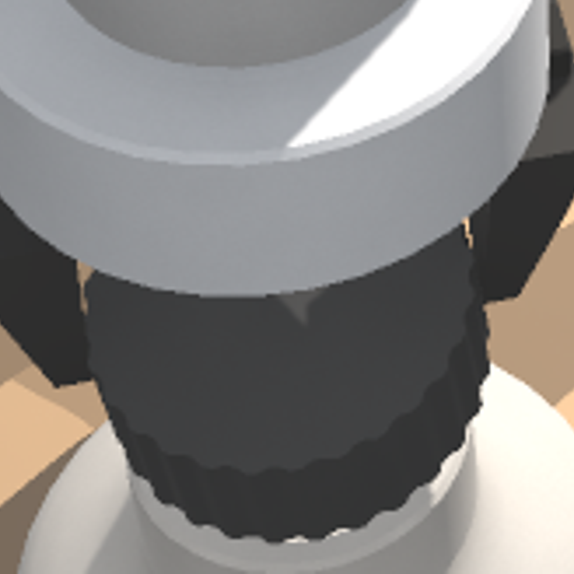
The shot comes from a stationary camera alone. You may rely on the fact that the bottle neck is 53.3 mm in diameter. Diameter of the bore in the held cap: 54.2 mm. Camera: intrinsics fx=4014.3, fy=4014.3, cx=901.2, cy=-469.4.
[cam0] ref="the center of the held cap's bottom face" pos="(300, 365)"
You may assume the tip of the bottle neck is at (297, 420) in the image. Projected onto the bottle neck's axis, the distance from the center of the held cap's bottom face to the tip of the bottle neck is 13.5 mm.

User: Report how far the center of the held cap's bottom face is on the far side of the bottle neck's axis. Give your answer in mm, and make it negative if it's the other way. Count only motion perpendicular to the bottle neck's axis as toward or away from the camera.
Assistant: +0.2
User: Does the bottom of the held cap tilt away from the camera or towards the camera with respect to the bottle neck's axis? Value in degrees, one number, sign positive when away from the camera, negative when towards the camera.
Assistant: +7.8
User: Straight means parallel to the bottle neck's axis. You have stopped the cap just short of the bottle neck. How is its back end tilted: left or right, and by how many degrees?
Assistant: Left, 4.3°
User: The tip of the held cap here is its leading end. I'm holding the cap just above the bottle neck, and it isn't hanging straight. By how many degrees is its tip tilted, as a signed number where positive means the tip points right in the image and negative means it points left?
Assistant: 4.3°
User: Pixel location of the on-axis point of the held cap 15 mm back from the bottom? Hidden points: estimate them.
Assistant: (285, 318)
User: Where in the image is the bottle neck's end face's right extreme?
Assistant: (462, 391)
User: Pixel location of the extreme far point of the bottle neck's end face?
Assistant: (279, 289)
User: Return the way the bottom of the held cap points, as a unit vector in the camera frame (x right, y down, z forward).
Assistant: [0.02, 0.63, 0.78]
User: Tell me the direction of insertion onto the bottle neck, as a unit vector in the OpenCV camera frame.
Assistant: [-0.02, 0.74, 0.67]
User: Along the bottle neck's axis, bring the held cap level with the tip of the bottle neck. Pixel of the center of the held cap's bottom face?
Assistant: (307, 417)
